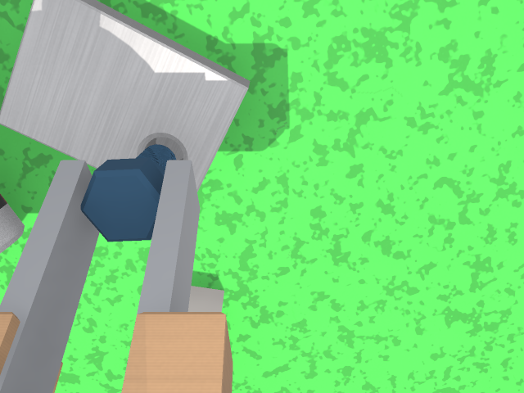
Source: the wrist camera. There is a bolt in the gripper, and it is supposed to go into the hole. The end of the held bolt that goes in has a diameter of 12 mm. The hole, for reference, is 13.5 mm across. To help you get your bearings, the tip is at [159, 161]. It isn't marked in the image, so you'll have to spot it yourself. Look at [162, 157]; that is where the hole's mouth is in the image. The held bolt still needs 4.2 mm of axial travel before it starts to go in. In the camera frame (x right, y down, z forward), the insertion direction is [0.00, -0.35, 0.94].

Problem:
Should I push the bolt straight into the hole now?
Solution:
Yes. It's lined up and straight, so push it straight in.
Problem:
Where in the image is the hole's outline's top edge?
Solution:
[160, 138]
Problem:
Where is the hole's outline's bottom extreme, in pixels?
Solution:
[164, 176]
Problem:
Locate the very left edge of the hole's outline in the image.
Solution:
[142, 157]
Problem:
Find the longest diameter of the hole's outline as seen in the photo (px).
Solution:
41 px
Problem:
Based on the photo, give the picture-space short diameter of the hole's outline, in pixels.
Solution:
37 px
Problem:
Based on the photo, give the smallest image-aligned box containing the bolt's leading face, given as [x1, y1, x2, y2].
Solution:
[141, 144, 176, 177]
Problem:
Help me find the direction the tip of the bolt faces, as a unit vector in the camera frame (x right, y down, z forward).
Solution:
[0.00, -0.36, 0.93]
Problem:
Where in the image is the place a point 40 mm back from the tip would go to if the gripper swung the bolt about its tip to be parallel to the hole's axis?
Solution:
[122, 207]
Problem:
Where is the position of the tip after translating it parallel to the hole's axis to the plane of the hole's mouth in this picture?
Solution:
[161, 157]
